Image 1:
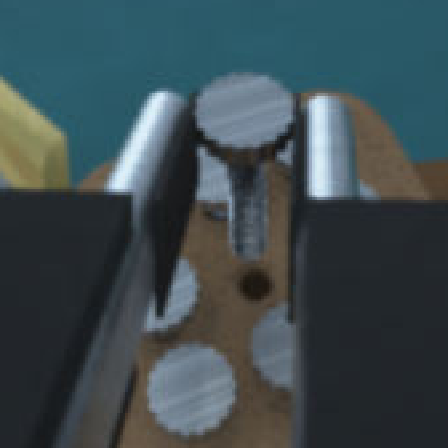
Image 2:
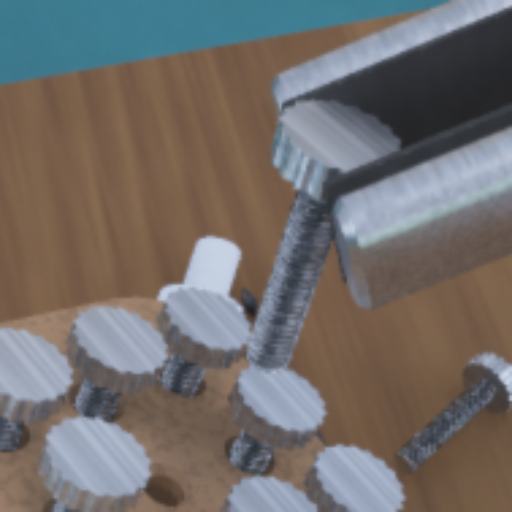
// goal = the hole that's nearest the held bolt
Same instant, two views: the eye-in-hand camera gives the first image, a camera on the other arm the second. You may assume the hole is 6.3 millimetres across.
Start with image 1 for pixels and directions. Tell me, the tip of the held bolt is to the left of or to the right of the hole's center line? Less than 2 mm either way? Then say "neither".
neither
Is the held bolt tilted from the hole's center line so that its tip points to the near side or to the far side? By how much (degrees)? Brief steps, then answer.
If it were straight, the held bolt would be seen about 26° from end-on
It's seen about 35° from end-on
Its tail end leans 35 - 26 = 9° to the far side, so its tip points to the near side
Answer: 9° to the near side
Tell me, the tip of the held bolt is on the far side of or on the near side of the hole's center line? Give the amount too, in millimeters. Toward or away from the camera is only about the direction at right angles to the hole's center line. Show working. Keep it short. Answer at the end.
Image 1: tip at (249, 245), hole at (255, 282)
Image 2: tip at (266, 358), hole at (166, 485)
Let g be the gap along the axis, d the offset away from image 1's camera, and s the offset to the right in image 1
s ≈ -0.6 mm
In image 1 it looks 5.7 mm out along the axis: 0.42 g + 0.91 d = 5.7
In image 2 it looks 20.9 mm out along the axis: 0.75 g - 0.42 d + 0.51 s = 20.9
Solving: g = 25.3 mm, d = -5.4 mm
Answer: 5.4 mm to the near side
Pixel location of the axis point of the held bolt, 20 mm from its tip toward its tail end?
(246, 165)
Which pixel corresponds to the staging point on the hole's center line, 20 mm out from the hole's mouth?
(251, 230)
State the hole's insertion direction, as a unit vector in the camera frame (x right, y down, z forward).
[0.03, 0.67, 0.74]
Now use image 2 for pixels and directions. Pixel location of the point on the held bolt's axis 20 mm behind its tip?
(309, 231)
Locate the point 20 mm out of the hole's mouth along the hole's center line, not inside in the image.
(216, 384)
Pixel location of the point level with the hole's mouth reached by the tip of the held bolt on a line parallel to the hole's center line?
(199, 487)
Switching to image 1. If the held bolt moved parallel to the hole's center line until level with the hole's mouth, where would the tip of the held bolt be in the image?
(254, 310)
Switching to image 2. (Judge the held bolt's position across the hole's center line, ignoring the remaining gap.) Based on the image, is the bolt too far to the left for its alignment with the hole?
No
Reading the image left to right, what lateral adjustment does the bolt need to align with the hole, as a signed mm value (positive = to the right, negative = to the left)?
-4.5 mm
